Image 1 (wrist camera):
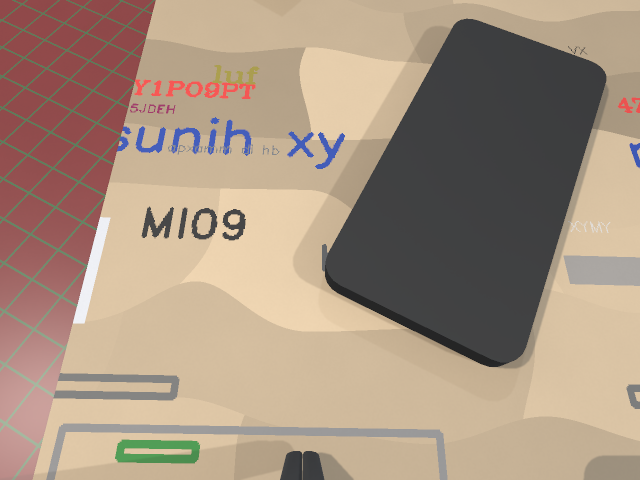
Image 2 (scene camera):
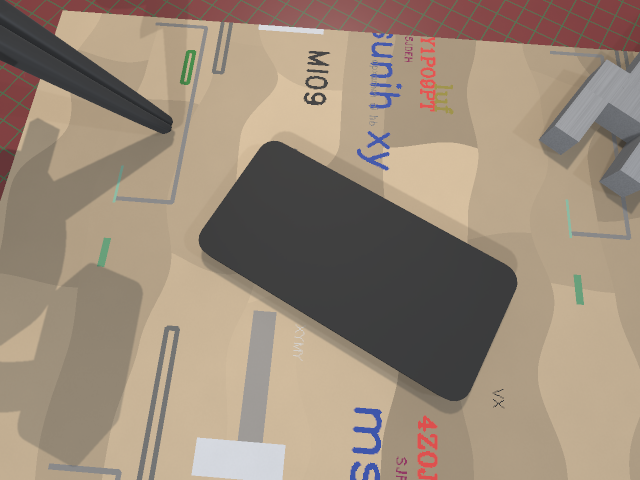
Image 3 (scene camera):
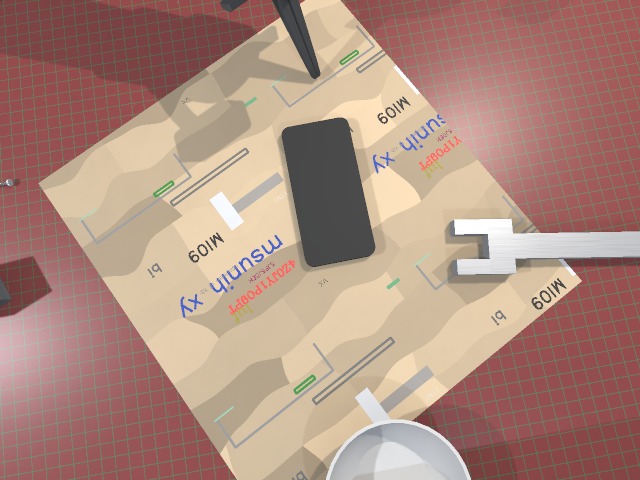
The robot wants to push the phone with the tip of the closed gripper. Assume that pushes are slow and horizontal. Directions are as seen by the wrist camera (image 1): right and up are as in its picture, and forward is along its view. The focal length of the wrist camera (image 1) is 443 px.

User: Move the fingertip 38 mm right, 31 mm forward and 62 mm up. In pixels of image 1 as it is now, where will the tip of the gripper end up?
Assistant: (410, 249)

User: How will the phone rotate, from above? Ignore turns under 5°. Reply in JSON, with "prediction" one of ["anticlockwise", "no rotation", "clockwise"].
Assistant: {"prediction": "no rotation"}
